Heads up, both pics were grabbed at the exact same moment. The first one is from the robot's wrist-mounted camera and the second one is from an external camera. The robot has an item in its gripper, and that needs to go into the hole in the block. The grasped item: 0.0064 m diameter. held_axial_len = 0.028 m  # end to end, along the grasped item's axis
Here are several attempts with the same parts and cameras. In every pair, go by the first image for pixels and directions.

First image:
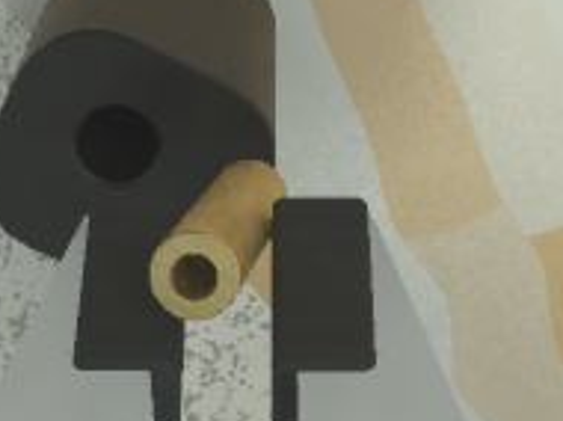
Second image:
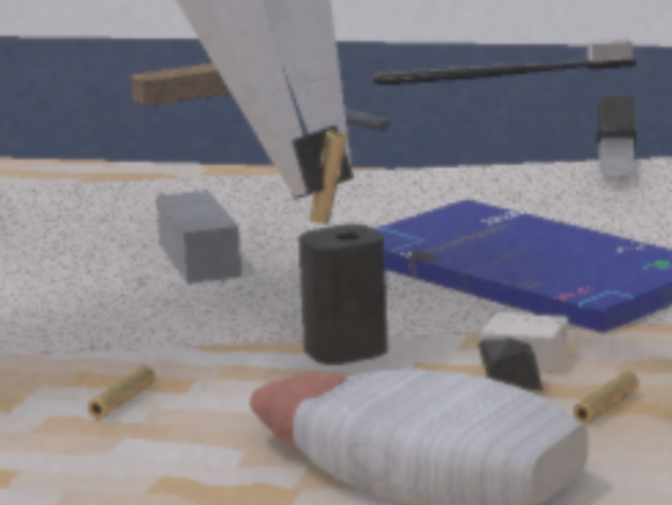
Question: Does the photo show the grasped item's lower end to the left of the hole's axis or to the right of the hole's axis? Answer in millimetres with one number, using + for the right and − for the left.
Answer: 12.0
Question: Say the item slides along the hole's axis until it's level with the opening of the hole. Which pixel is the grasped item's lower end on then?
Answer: [251, 161]

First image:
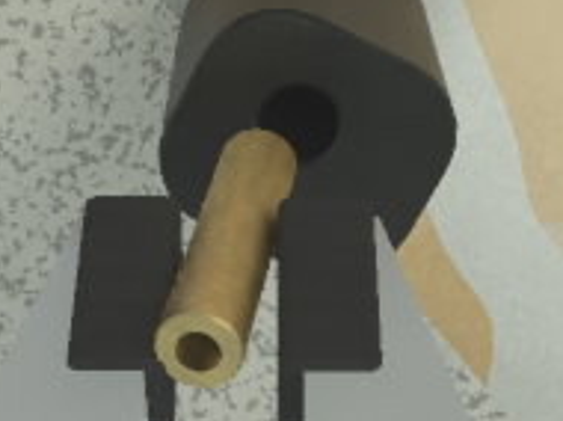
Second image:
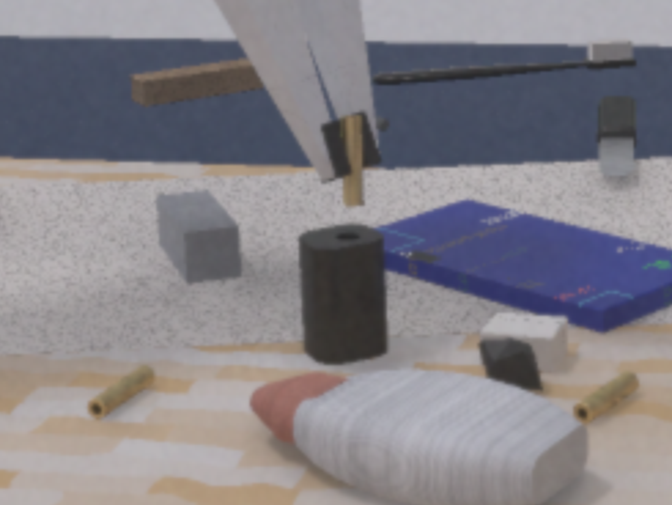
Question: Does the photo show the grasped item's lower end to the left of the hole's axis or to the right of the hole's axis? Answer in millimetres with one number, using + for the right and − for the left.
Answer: -3.4
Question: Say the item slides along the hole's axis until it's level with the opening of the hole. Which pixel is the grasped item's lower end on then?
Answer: [259, 125]
